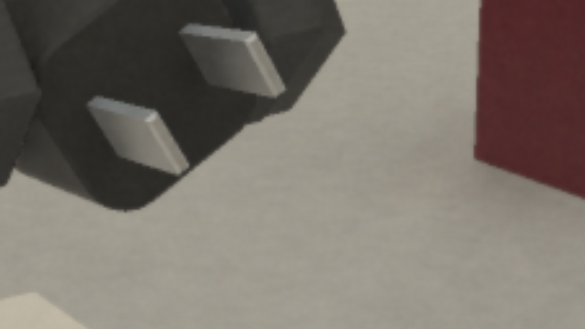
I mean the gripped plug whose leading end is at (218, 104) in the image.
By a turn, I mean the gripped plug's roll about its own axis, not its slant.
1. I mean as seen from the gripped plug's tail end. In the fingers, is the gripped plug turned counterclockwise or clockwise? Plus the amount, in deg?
clockwise, 23 deg

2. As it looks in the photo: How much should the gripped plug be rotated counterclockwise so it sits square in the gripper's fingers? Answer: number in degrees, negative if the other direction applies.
-23
